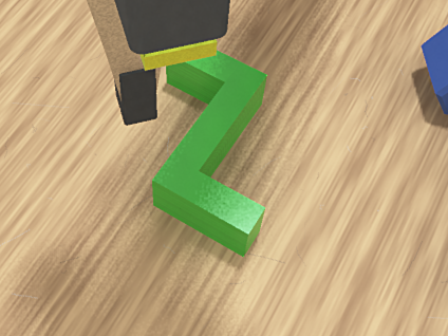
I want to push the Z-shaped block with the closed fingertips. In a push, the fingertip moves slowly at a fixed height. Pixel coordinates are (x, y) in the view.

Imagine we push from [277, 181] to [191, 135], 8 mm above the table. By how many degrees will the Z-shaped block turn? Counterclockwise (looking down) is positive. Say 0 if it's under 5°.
0

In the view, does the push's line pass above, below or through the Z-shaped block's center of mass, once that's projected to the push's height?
Through it
